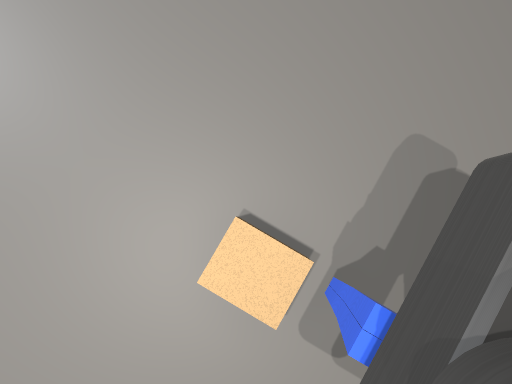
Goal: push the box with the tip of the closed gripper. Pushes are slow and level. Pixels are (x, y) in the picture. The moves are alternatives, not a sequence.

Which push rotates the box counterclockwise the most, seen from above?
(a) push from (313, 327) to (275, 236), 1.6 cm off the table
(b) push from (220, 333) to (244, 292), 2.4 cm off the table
(a)

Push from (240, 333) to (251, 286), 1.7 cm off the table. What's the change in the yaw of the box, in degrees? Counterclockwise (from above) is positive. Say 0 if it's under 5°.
0

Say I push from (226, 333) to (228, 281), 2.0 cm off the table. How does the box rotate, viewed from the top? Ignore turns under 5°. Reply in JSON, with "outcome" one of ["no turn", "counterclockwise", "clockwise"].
{"outcome": "clockwise"}

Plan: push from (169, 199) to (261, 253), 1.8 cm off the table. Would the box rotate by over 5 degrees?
Yes.

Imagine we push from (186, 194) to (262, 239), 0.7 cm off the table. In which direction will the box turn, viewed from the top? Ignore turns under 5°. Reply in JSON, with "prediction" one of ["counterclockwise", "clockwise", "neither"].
{"prediction": "clockwise"}

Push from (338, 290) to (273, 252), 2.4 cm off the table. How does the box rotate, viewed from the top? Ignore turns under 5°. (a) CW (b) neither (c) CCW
c
